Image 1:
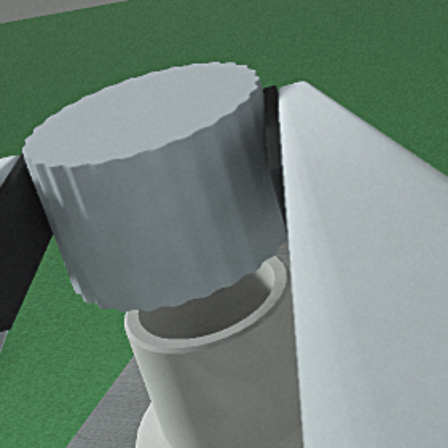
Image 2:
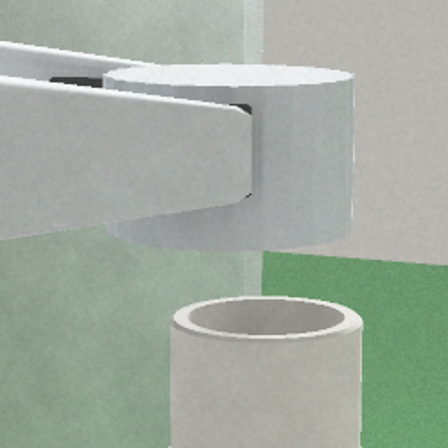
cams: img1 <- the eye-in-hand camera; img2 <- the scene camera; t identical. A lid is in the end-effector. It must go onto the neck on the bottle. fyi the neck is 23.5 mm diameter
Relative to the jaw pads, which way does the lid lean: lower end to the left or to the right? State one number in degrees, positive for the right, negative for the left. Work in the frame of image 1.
0
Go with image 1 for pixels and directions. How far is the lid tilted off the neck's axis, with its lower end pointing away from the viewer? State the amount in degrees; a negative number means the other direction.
0
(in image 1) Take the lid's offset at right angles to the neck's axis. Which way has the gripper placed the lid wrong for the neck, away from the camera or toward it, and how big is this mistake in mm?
Toward the camera, 4.4 mm.
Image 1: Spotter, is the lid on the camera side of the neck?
Yes
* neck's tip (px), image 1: (206, 293)
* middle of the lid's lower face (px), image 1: (184, 239)
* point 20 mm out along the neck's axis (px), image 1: (163, 163)
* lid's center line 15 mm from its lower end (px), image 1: (149, 133)
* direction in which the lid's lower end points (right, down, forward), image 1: [0.27, 0.92, 0.27]
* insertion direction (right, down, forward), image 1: [0.27, 0.92, 0.27]
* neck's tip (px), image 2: (266, 316)
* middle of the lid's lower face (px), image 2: (229, 228)
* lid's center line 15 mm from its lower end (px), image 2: (229, 103)
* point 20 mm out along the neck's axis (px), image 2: (266, 153)
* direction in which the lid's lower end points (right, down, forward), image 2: [-0.01, 0.98, 0.22]
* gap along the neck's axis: 11.0 mm
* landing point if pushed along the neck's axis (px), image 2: (229, 317)
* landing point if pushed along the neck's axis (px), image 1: (207, 311)
